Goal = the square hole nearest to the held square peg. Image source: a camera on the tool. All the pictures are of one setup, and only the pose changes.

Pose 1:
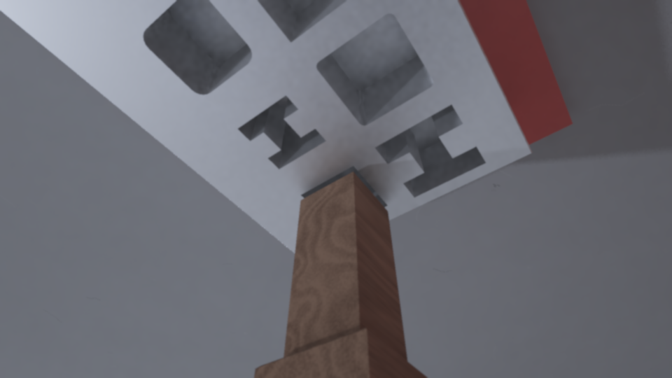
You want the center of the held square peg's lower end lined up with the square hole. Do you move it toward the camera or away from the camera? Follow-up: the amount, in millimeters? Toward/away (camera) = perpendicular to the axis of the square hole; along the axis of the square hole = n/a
Toward, 0.1 mm

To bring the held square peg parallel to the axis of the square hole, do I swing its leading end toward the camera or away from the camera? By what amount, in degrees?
Toward, 0.3°

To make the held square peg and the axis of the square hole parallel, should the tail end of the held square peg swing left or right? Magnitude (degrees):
Right, 0.4°

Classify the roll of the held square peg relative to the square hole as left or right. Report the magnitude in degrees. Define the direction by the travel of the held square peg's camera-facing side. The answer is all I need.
0.0°
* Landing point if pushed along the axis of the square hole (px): [344, 200]

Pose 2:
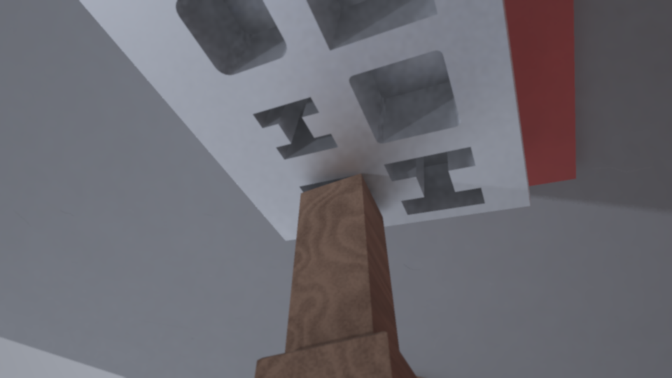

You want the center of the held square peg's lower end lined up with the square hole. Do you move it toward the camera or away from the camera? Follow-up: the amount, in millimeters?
Away, 1.7 mm

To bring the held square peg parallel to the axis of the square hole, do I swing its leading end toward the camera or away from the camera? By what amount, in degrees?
Toward, 8.4°

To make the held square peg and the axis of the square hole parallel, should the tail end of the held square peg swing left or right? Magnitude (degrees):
Left, 7.0°

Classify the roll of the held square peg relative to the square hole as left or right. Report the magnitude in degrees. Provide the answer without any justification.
0.0°
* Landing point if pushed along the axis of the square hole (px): [343, 199]
